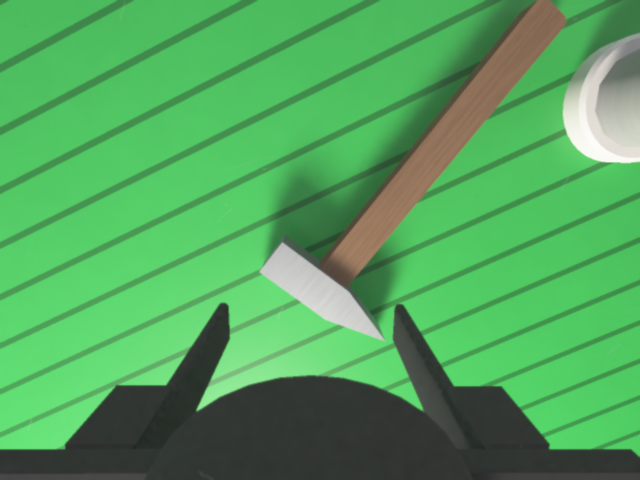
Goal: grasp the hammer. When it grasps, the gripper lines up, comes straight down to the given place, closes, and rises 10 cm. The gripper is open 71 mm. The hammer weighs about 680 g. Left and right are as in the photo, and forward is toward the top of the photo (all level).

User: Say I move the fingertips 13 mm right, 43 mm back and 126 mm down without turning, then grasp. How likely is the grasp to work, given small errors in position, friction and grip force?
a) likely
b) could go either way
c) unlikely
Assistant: b
